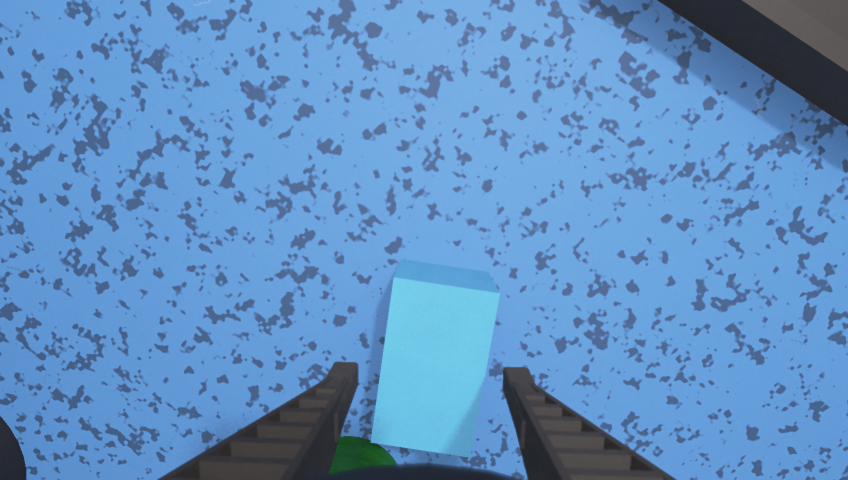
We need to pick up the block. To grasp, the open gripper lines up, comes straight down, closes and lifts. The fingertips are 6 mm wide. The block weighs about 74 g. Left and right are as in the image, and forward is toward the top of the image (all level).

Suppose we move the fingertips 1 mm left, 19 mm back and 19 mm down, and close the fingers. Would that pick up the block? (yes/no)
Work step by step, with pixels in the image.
Open fingertips: [366, 397] and [491, 401]
Their height above the table: 28 mm
Way in: clear.
The fingers overlap it by 5 mm from their tips.
Width at the pads: 38 mm
Once gripped, the pads press on it about 5° from head-on.
Weight: about 74 g
Center of mass: [433, 351], 15 mm horizontally from the middle of where it's gripped
The pads can hold that.
Answer: yes

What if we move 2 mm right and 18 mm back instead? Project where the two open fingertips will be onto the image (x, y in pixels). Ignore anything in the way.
[365, 423] and [506, 428]

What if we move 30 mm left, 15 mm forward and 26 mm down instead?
[292, 305] and [415, 309]

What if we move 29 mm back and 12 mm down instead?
[366, 430] and [495, 435]

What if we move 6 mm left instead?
[339, 374] and [483, 378]

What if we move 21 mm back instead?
[360, 430] and [500, 435]
